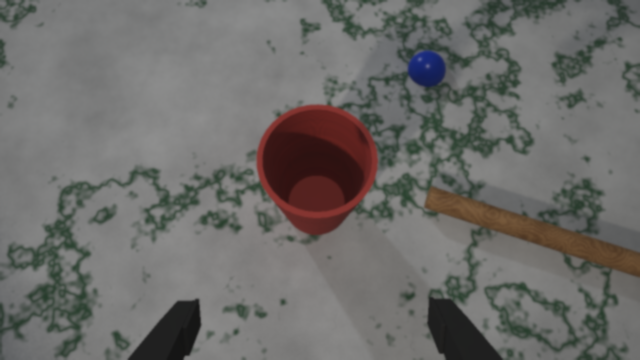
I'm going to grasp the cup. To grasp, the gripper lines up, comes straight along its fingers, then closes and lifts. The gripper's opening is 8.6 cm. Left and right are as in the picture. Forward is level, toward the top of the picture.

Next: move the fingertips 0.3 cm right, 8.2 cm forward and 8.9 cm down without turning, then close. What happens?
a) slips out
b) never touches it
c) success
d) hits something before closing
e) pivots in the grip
c

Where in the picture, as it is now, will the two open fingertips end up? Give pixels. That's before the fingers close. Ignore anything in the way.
(249, 180) and (391, 180)
